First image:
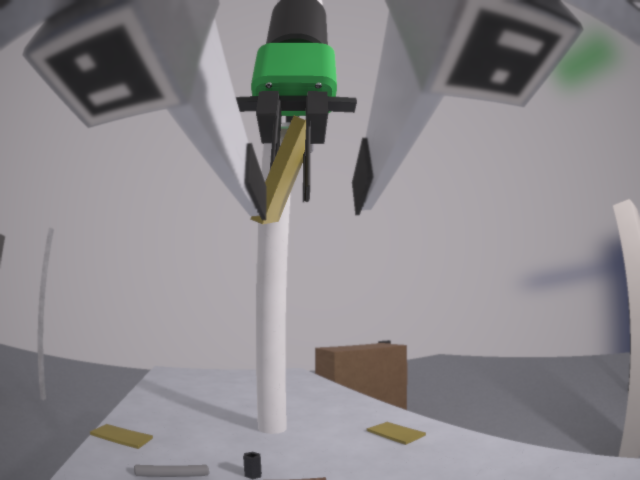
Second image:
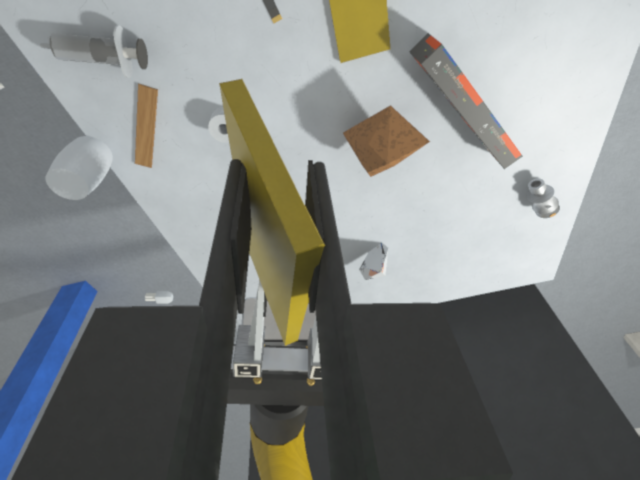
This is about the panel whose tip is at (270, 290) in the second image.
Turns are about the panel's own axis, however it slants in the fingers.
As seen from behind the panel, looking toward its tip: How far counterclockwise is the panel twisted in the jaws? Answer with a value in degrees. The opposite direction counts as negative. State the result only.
21
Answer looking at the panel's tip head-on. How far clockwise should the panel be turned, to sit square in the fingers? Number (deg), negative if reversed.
-21
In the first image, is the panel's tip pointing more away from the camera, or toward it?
toward
